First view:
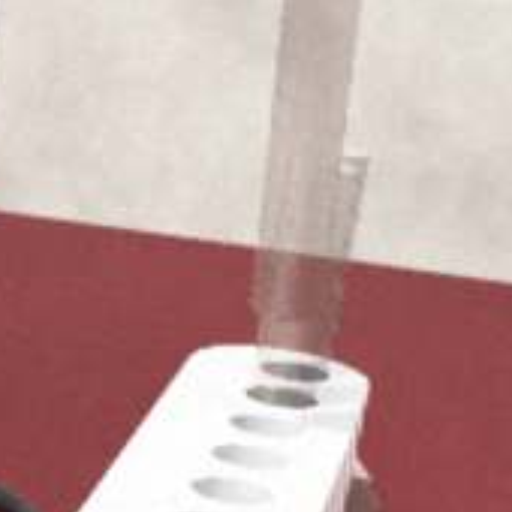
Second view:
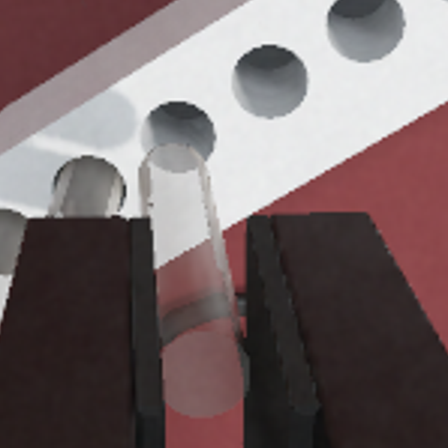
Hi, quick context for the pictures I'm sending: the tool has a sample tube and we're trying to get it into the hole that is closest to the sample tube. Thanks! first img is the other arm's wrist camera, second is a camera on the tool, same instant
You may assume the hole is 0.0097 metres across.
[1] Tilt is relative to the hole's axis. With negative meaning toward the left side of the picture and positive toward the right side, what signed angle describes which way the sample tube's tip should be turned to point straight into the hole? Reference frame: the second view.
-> +6°
